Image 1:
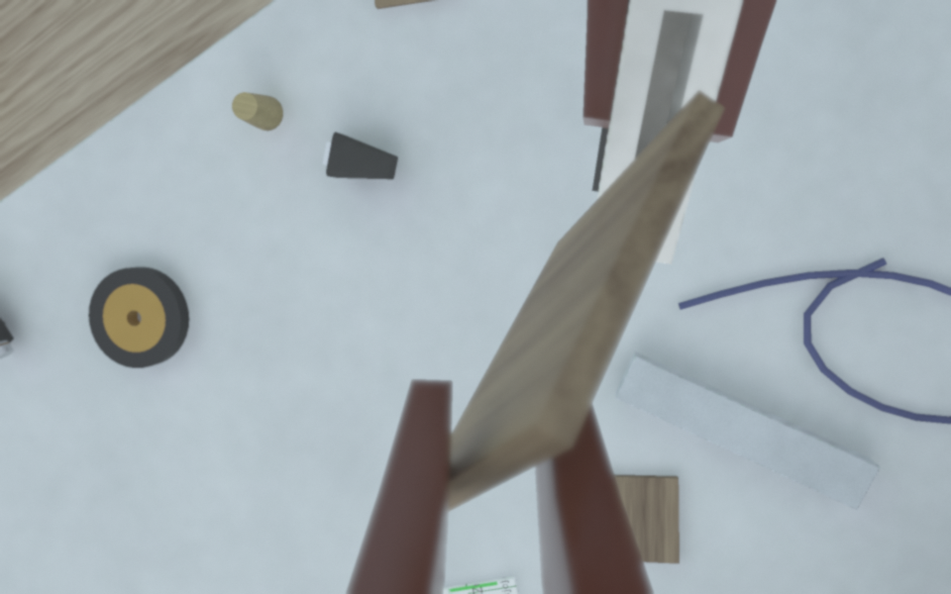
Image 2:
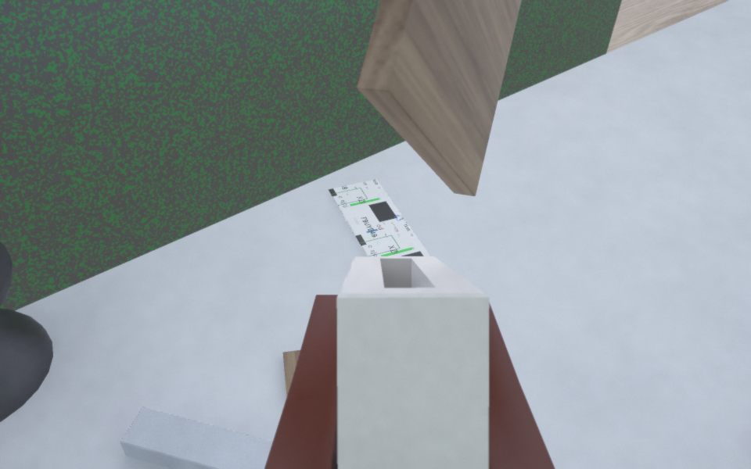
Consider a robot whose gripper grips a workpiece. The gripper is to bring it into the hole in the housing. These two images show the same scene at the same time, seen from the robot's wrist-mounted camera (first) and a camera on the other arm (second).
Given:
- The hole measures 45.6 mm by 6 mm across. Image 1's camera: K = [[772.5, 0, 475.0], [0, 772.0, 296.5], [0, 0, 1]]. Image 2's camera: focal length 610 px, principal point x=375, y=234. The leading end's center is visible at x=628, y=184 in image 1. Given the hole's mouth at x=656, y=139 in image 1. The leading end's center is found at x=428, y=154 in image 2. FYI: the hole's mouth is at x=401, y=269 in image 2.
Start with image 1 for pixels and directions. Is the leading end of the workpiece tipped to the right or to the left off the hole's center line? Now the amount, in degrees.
15.2 degrees right

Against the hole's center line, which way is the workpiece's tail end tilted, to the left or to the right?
Left

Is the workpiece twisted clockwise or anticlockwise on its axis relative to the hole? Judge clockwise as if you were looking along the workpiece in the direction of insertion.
Clockwise

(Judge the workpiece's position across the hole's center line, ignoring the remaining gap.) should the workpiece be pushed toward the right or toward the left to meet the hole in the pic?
toward the right

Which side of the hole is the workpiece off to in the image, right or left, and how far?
Left, 3.7 mm

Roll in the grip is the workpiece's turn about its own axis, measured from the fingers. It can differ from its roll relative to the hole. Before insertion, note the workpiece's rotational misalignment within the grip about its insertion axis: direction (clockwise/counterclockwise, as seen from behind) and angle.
Clockwise, 20.2°

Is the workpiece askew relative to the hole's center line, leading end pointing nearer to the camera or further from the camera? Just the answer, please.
Nearer

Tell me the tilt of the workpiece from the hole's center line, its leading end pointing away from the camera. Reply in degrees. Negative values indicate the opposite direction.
-8.4

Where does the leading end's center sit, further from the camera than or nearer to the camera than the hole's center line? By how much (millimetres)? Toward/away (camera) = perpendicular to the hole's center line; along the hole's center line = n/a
2.6 mm nearer

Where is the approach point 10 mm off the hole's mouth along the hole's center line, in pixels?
x=653, y=172

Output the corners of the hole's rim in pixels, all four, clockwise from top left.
x=663, y=9, x=703, y=14, x=649, y=241, x=618, y=237

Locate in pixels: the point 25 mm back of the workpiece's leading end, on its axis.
x=567, y=302

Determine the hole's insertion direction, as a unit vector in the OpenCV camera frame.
[0.20, -0.69, 0.70]

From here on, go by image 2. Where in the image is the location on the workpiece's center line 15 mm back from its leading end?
x=451, y=60

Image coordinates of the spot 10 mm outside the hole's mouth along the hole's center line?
x=401, y=204

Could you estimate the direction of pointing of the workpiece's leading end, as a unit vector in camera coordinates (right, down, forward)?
[-0.25, 0.96, -0.13]

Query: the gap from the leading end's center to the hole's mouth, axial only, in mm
17.3

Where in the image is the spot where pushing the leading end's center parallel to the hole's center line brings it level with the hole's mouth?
x=428, y=270

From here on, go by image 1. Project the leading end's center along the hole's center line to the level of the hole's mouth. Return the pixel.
x=635, y=125
